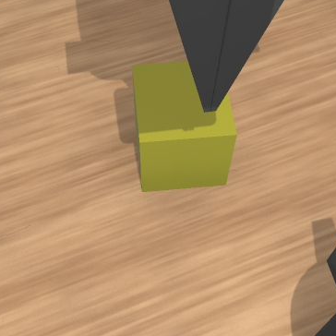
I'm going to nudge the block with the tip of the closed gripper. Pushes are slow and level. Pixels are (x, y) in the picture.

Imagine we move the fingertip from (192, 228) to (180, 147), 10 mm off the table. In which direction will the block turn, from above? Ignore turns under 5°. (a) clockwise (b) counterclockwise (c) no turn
c
